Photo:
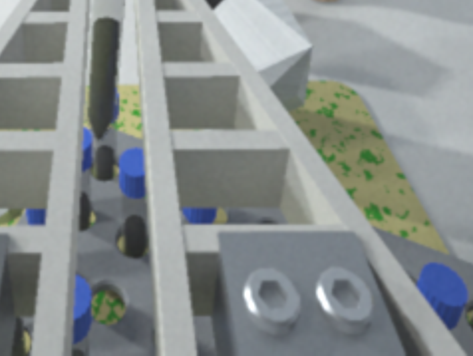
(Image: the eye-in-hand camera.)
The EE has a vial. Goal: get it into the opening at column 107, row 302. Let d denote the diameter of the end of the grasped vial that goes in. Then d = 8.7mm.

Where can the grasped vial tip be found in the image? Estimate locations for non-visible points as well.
(98, 139)
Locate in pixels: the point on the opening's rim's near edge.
(108, 323)
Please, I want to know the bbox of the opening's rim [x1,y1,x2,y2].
[89, 282, 126, 323]
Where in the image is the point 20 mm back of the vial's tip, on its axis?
(102, 82)
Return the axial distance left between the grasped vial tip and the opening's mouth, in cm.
6.15
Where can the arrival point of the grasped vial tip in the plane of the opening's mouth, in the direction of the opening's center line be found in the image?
(101, 273)
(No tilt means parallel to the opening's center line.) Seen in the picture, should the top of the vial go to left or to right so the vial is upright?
left
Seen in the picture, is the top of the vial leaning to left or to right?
right
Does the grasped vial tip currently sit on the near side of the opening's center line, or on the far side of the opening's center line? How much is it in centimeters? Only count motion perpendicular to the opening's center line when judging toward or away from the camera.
0.86 cm to the far side
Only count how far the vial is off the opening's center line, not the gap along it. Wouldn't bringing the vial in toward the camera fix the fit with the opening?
Yes
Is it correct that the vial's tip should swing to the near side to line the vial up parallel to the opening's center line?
No
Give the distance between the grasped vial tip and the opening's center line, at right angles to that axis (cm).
0.88
